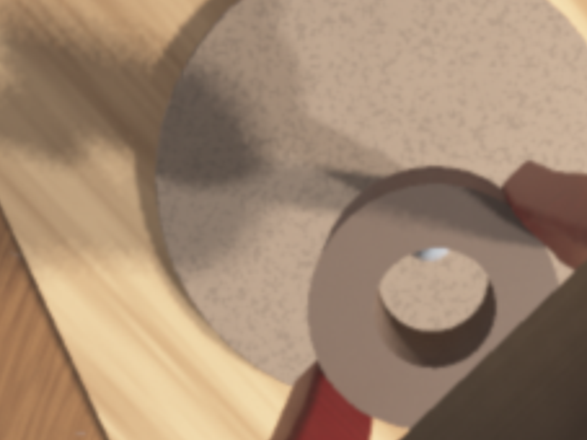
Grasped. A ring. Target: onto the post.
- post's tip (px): [428, 238]
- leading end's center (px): [433, 277]
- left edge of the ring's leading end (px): [319, 280]
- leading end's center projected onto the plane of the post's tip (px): [431, 248]
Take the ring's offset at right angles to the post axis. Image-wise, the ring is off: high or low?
Low
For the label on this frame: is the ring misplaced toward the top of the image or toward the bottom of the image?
Bottom
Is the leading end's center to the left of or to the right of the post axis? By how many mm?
right, 1 mm
